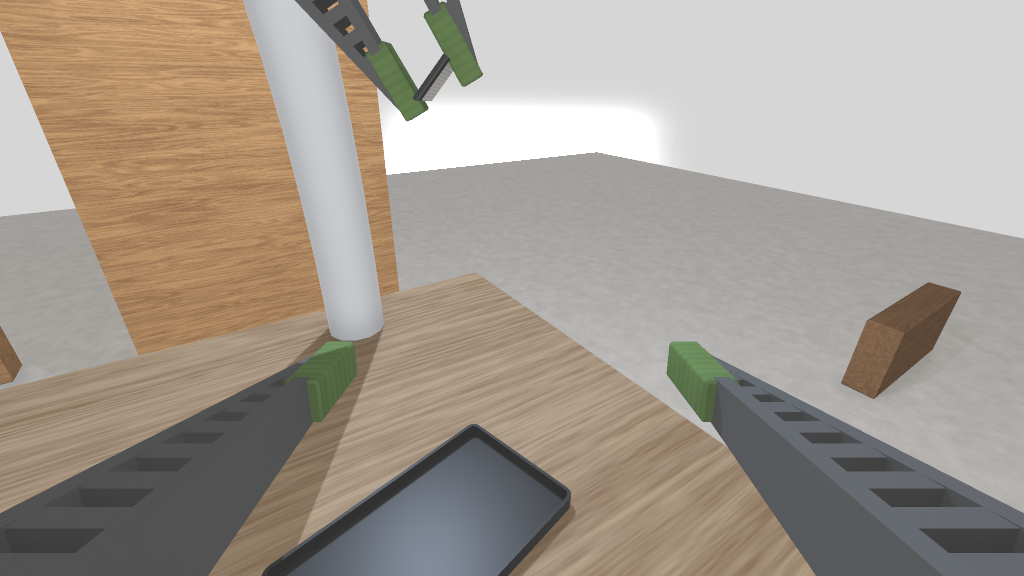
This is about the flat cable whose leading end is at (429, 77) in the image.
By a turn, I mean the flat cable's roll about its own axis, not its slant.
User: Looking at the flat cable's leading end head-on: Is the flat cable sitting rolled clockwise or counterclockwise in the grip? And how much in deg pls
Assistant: Counterclockwise, 21°

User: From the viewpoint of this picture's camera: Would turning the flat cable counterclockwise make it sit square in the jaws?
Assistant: No
